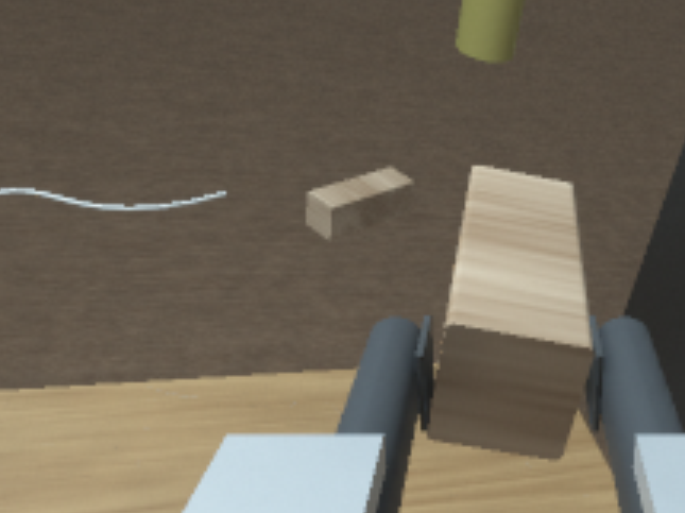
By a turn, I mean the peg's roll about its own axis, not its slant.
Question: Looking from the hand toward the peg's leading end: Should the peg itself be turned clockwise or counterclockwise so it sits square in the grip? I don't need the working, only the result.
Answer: Counterclockwise

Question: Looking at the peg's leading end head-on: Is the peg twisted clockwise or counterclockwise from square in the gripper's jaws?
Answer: Counterclockwise

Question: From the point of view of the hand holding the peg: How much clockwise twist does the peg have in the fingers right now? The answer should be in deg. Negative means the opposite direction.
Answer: 11

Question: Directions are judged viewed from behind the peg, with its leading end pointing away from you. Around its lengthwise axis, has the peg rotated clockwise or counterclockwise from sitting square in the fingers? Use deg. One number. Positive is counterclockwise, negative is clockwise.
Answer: -11
